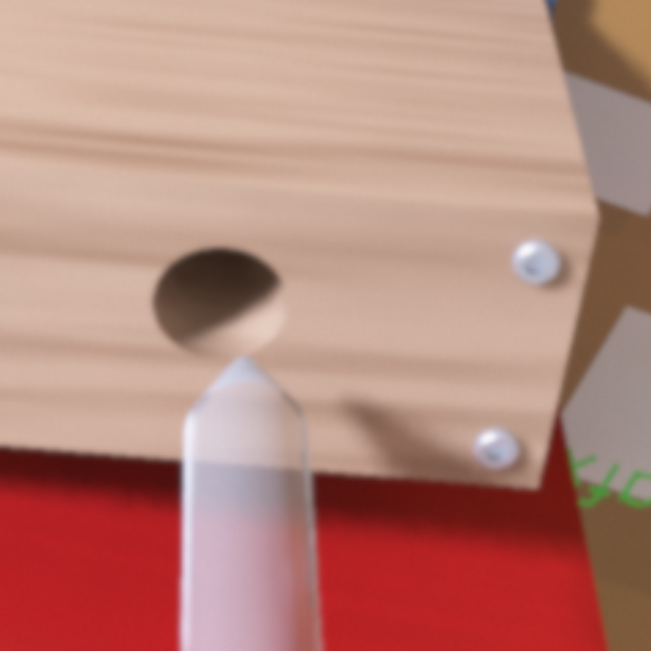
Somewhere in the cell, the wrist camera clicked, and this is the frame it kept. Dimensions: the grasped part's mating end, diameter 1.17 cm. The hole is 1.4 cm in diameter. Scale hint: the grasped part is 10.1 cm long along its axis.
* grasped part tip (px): (245, 368)
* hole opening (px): (219, 303)
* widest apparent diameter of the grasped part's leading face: 29 px
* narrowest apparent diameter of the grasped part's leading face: 24 px
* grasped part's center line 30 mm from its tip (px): (249, 563)
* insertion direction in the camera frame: [-0.01, -0.55, 0.84]
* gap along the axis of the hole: 9 mm
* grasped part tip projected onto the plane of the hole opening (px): (245, 317)
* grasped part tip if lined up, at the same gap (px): (219, 355)

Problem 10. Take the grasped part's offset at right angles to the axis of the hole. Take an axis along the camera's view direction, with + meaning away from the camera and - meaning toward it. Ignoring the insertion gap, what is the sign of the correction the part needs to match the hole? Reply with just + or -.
-

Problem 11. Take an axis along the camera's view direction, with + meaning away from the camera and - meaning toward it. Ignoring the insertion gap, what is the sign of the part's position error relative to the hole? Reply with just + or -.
+

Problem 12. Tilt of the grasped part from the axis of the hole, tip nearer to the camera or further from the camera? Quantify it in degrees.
further, 1.1°
